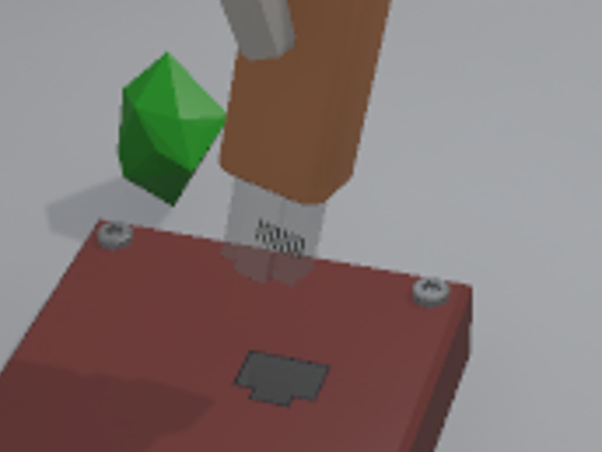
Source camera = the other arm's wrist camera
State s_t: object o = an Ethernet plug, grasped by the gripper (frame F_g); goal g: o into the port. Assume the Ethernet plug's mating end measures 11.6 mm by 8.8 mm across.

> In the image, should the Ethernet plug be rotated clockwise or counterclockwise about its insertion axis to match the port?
counterclockwise
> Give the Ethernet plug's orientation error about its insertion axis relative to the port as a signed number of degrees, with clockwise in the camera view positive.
10°
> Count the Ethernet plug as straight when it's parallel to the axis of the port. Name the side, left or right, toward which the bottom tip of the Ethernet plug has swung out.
left
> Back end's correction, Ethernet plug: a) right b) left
b
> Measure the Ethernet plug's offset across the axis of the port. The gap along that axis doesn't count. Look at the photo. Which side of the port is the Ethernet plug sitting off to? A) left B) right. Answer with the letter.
A
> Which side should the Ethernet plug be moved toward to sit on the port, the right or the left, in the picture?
right
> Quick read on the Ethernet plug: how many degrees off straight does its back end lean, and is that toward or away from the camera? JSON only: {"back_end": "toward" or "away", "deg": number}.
{"back_end": "away", "deg": 6}
